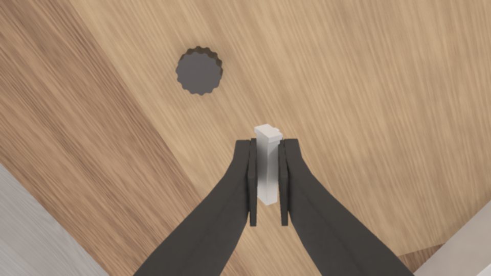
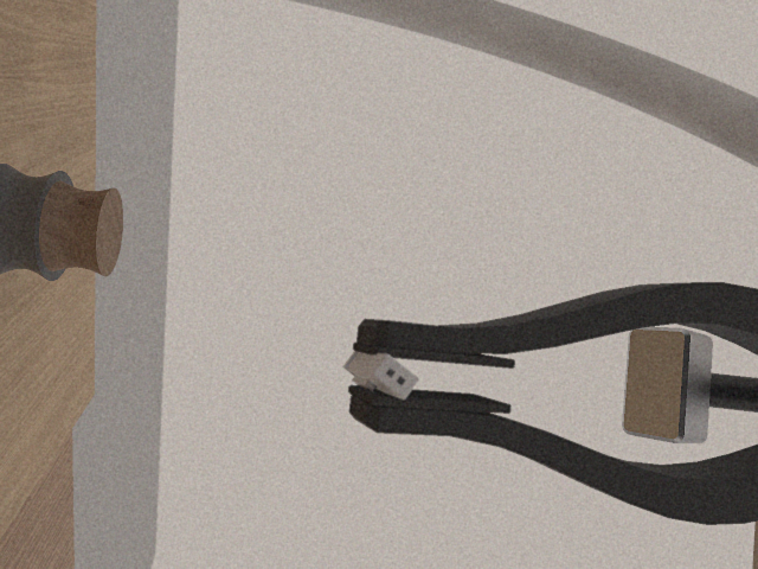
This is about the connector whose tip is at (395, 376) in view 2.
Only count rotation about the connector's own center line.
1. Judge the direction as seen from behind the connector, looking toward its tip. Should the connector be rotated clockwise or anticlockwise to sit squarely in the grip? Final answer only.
clockwise
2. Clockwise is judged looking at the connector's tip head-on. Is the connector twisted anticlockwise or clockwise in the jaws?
clockwise
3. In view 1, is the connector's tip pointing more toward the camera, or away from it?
away
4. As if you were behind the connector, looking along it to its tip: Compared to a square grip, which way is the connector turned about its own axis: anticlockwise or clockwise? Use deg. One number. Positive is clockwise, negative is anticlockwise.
-32
